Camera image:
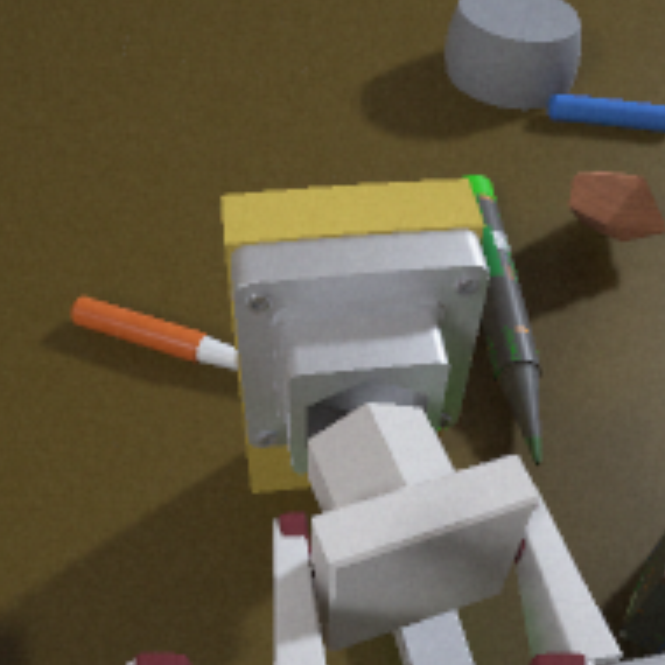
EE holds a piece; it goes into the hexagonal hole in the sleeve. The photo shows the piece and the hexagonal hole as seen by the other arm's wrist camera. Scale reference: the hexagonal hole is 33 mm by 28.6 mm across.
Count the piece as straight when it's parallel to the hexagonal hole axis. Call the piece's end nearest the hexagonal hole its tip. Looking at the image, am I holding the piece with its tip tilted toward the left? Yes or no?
Yes

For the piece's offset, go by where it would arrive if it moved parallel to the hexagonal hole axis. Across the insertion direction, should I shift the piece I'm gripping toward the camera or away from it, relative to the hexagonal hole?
I should shift it away from the camera.

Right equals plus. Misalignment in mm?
-1.4 mm
